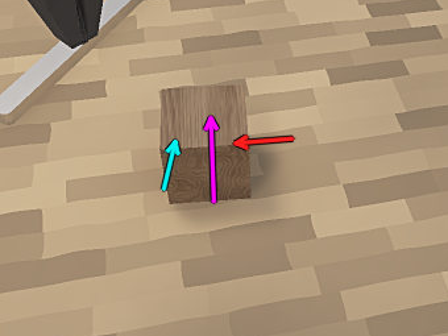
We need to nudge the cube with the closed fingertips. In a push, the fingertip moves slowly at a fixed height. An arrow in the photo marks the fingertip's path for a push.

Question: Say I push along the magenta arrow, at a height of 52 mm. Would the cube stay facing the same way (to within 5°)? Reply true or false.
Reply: false
